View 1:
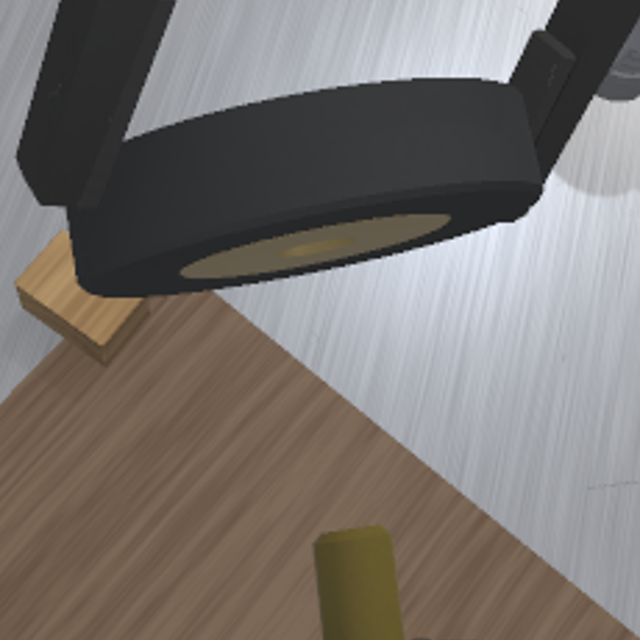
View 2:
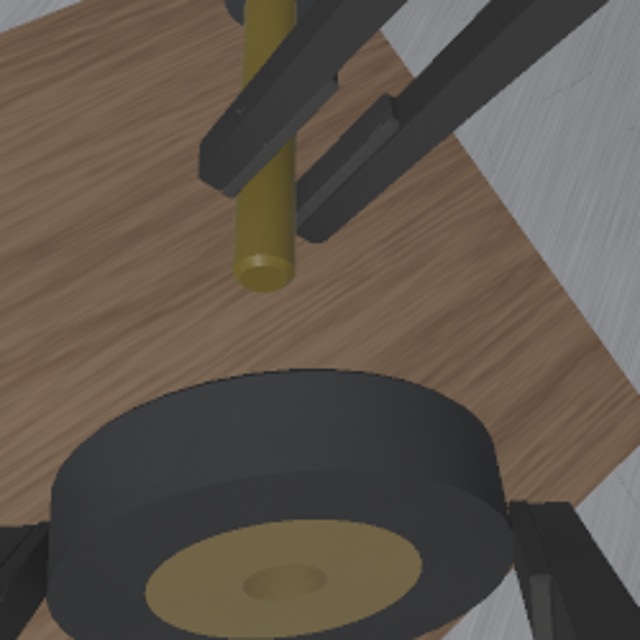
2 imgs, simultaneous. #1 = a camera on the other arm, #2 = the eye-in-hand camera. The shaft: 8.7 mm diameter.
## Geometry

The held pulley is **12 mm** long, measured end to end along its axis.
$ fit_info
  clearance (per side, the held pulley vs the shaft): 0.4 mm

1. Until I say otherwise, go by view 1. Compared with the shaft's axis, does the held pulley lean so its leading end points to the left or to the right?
right

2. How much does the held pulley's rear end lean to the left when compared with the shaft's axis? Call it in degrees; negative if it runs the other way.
4.4

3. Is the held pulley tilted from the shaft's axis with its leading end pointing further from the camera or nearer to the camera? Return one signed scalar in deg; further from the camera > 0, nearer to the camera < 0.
3.8

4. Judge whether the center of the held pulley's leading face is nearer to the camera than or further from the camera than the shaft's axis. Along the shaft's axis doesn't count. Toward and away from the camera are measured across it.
nearer

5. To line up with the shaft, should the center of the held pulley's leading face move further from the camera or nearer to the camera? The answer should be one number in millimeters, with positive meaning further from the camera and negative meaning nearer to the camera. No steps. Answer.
3.9
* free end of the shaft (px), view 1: (351, 528)
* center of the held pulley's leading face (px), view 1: (317, 247)
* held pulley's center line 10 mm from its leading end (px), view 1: (300, 161)
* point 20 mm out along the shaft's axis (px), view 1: (329, 344)
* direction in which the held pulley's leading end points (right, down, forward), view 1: [0.21, 0.95, -0.21]
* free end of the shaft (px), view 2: (263, 279)
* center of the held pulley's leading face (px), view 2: (276, 483)
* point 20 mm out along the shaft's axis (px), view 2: (260, 415)
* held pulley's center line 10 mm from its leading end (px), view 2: (283, 567)
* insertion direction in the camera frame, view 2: [-0.01, -0.70, 0.71]
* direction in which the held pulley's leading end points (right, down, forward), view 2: [-0.11, -0.69, 0.72]
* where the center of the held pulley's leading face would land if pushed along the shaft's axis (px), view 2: (279, 266)
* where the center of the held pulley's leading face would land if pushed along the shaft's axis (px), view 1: (349, 529)

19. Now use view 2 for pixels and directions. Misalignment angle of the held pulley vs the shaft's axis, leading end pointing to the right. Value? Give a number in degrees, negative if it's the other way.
-5.7

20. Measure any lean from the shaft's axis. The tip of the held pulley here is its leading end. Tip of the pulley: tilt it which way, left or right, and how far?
5.7° to the right
